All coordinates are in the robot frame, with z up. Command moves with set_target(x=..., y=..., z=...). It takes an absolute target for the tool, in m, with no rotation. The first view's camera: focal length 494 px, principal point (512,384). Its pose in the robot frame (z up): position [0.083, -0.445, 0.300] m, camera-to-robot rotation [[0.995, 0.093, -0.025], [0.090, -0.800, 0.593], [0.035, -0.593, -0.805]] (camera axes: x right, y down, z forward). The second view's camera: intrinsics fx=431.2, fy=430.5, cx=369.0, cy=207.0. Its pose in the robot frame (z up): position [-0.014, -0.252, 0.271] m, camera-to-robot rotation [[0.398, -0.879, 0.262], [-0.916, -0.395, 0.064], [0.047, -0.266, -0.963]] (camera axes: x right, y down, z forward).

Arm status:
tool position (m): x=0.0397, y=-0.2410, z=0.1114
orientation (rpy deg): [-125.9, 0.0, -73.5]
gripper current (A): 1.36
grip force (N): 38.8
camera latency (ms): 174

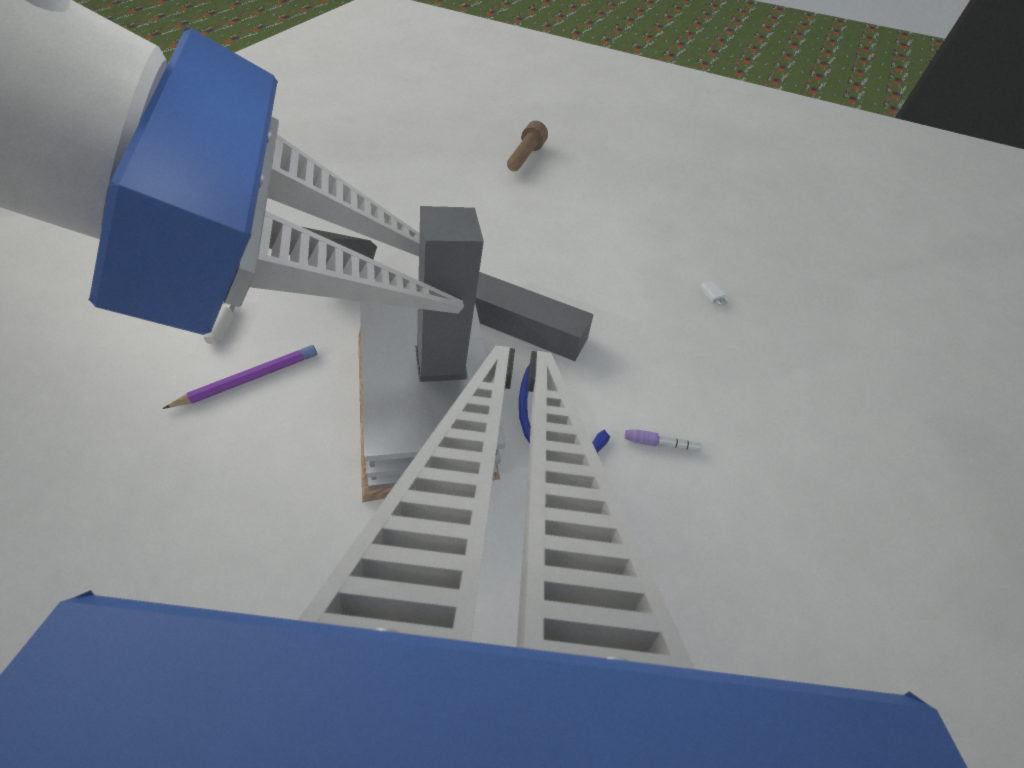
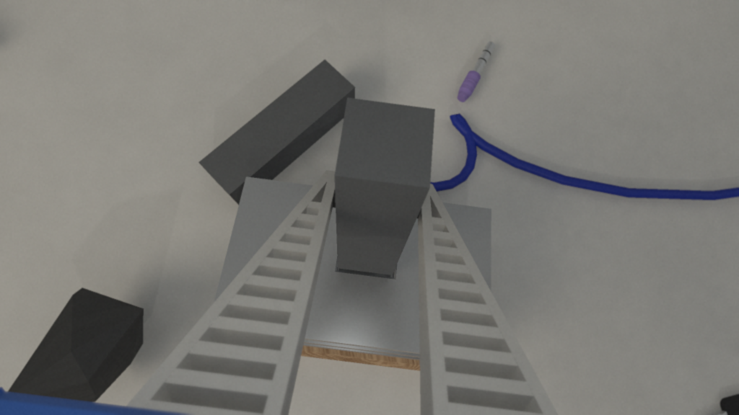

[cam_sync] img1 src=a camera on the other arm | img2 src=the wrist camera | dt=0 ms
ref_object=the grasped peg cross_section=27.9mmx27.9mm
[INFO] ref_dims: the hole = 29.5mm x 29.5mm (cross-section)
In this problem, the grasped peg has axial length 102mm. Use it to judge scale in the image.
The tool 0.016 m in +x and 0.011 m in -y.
set_target(x=0.0557, y=-0.2520, z=0.1114)

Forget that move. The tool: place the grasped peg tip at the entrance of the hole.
set_target(x=0.0401, y=-0.2414, z=0.1083)
